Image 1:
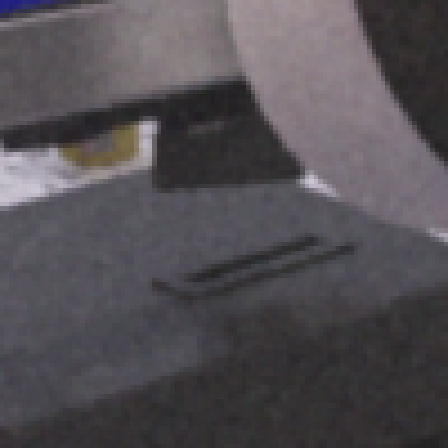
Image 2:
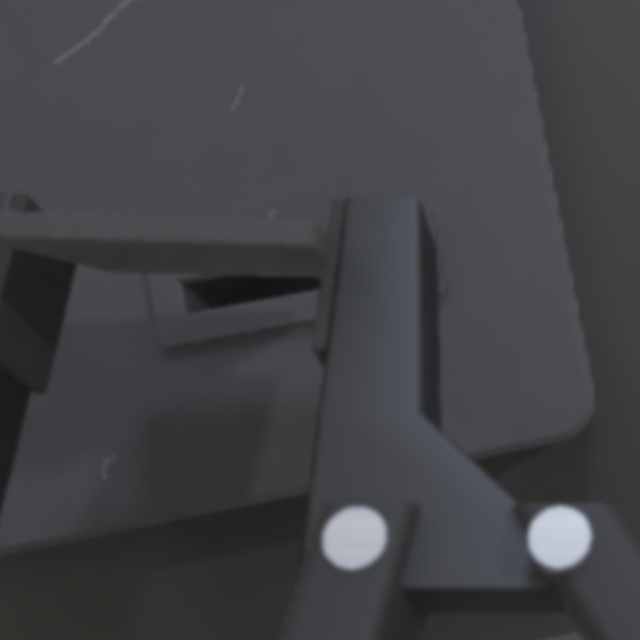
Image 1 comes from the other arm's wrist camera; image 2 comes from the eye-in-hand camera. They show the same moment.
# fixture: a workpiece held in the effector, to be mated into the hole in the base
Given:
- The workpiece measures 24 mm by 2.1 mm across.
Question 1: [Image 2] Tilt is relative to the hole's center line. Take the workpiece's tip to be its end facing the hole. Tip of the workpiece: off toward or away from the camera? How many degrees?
Away, 5°

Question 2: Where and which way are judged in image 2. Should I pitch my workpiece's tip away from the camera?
No.

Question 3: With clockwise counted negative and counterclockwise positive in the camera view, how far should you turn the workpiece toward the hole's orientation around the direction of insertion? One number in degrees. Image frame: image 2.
+12°

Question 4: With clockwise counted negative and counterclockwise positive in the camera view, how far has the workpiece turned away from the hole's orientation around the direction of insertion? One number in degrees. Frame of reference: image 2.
-12°

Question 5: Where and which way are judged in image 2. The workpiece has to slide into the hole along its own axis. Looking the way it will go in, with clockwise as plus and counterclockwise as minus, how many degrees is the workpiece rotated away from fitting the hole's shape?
+12°

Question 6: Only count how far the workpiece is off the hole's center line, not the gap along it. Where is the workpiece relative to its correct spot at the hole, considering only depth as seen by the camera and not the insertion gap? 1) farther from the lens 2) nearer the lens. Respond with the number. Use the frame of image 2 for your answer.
1

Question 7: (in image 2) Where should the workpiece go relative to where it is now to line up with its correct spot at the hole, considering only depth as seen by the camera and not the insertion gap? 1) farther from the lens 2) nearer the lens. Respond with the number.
2

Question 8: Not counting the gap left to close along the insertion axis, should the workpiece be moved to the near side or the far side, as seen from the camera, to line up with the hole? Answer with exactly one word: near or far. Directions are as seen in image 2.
near
